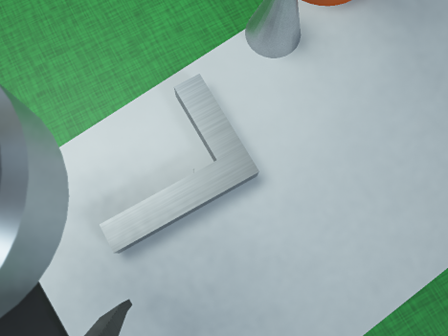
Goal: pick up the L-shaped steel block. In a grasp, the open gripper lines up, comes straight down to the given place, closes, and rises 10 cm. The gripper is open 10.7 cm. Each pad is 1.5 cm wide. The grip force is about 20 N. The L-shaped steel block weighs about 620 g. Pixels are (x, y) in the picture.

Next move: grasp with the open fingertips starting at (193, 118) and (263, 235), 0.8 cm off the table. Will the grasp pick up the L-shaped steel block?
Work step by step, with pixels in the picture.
Way in: a finger hits the L-shaped steel block at (201, 109).
Answer: No.
